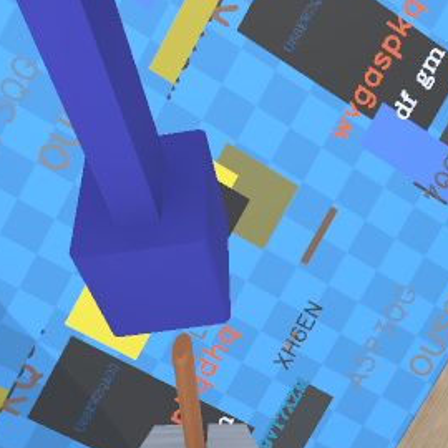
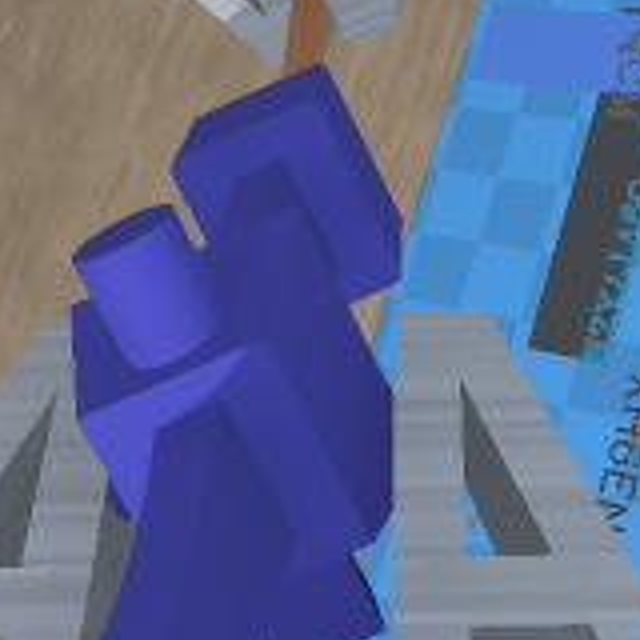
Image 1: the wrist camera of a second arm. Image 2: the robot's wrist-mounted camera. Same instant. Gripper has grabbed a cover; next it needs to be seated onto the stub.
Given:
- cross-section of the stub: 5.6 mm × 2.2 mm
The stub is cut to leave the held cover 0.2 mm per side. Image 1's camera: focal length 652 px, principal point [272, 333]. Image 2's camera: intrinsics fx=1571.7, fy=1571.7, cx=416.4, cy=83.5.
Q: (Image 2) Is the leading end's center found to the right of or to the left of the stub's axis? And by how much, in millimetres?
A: right, 1 mm
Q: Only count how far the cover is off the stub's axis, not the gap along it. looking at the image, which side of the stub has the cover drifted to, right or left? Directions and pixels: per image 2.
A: right
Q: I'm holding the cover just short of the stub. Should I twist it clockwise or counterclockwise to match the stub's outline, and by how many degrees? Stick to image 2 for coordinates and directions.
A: Clockwise, 1.9 degrees.
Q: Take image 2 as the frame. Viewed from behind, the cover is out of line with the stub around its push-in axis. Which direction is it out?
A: Counterclockwise
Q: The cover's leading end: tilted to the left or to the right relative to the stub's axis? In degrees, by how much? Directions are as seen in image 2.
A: right, 2.2°
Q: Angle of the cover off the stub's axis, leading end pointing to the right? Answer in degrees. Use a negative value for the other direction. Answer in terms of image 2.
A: 2.2
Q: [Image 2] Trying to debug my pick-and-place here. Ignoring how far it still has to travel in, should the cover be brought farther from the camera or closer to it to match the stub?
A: Closer
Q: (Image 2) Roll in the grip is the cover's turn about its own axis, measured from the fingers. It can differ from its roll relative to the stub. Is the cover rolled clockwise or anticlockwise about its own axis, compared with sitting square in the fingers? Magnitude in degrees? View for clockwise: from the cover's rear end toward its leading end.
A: anticlockwise, 23.2°
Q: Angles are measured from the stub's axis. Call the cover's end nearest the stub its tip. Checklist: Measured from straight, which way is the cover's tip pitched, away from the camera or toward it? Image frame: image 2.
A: The tip is pitched 16.5° away from the camera.
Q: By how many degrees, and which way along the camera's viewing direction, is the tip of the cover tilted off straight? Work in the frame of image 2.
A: 16.5° away from the camera
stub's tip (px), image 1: [181, 345]
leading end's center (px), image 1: [173, 274]
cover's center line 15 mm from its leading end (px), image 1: [129, 158]
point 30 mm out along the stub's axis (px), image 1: [142, 61]
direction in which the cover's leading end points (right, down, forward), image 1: [0.13, 0.59, 0.80]
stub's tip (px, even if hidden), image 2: [298, 104]
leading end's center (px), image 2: [298, 173]
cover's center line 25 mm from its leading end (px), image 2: [270, 294]
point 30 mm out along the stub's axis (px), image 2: [270, 342]
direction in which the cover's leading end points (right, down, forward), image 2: [0.00, -0.25, 0.97]
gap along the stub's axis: 9 mm
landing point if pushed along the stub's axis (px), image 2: [305, 115]
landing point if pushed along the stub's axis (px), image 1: [182, 338]
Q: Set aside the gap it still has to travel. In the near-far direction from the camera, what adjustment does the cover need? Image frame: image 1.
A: Move it nearer the camera.
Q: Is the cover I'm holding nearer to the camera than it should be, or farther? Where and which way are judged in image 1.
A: It's farther than it should be.
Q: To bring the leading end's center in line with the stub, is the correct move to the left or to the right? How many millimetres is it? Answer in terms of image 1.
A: 0 mm
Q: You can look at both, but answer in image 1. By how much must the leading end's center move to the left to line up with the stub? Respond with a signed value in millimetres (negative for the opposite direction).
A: 0
